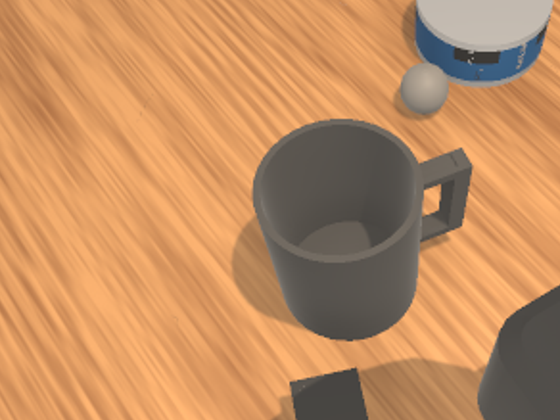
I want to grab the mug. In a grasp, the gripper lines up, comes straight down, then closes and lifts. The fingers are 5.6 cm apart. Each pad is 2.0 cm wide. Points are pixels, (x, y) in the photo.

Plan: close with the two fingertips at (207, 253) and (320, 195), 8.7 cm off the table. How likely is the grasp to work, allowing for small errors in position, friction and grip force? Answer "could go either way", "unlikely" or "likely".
could go either way
